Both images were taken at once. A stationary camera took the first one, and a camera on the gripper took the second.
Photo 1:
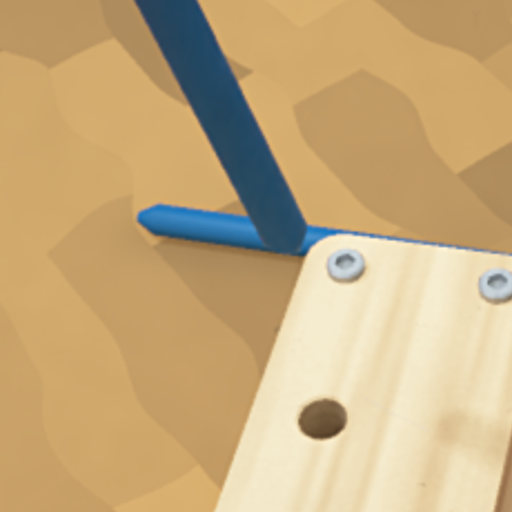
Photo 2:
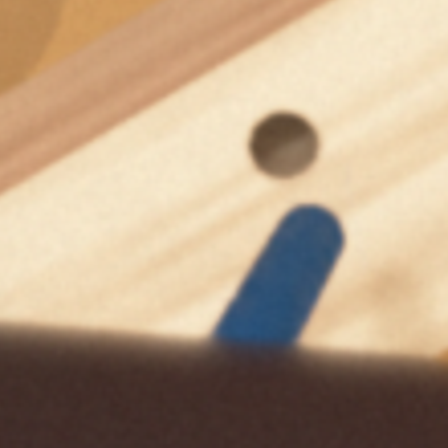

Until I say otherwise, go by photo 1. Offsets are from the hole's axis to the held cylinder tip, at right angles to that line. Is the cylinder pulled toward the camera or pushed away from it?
pushed
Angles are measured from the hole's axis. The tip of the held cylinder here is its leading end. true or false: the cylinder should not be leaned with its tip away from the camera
true
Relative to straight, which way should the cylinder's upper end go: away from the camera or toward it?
Its upper end should go away from the camera.
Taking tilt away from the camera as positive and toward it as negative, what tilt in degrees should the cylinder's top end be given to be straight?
+3°
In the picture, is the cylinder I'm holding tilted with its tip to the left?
No
